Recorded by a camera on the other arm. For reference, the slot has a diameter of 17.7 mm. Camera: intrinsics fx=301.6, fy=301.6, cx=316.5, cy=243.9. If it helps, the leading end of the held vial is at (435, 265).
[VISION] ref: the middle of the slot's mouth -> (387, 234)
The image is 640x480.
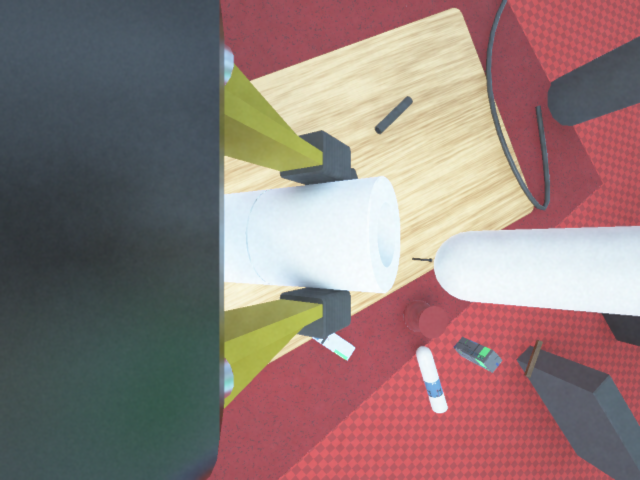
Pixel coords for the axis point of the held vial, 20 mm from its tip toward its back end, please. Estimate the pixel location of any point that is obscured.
(529, 267)

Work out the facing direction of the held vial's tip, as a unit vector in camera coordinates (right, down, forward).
[-0.83, 0.01, 0.56]

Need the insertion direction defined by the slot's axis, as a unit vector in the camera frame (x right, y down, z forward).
[-0.88, 0.01, 0.48]

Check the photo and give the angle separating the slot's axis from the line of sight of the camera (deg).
74.7°

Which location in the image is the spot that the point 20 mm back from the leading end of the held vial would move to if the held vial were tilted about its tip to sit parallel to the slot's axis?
(528, 267)

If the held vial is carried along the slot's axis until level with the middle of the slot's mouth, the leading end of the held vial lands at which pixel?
(390, 263)

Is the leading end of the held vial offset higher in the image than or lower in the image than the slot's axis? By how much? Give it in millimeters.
Lower, 8.0 mm

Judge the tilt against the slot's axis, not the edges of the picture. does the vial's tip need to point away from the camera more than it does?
no

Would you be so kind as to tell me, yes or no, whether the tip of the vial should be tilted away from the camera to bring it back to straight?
No

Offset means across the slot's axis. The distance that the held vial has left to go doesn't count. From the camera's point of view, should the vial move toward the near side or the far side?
Toward the near side.

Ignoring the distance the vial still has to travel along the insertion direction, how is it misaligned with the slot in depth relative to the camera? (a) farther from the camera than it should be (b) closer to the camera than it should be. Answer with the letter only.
a
